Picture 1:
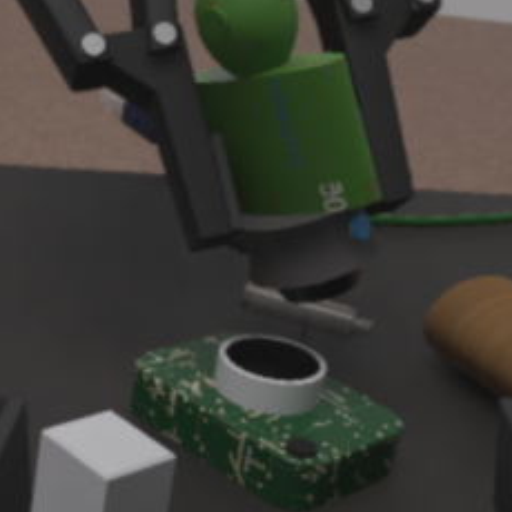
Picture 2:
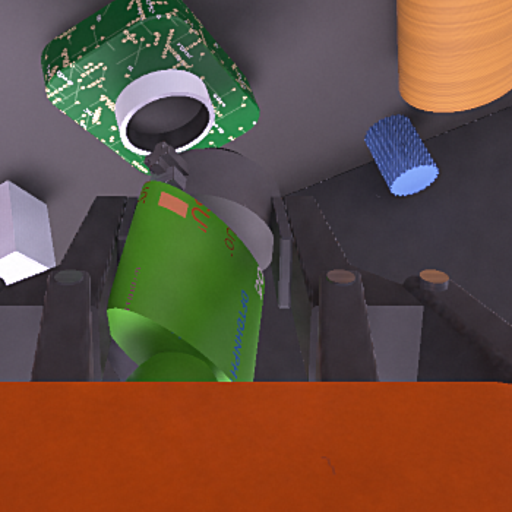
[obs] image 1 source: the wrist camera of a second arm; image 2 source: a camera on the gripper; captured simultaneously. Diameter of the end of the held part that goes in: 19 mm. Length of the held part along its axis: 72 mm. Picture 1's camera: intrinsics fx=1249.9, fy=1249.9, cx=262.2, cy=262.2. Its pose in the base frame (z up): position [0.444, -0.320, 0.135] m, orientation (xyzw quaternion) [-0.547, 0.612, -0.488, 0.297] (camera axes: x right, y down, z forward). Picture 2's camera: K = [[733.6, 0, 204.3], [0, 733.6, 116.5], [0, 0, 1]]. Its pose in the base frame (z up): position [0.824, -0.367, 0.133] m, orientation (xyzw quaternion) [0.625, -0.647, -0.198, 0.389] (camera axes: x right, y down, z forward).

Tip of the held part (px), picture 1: (321, 285)
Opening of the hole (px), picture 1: (273, 358)
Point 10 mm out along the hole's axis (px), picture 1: (280, 317)
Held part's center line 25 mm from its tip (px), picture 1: (292, 179)
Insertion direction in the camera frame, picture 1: [-0.17, 0.92, 0.35]
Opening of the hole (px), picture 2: (168, 125)
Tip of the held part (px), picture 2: (219, 174)
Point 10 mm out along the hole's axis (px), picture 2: (177, 156)
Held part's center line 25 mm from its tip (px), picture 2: (202, 260)
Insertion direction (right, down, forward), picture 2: [-0.26, -0.74, 0.62]
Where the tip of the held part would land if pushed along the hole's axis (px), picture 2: (200, 117)
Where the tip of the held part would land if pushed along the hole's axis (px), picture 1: (306, 358)

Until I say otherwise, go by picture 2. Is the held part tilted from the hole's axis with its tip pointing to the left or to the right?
Right

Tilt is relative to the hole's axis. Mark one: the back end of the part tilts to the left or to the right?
left

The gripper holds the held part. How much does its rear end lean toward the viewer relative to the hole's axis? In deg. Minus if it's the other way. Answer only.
13

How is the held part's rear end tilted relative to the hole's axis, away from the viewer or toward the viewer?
Toward
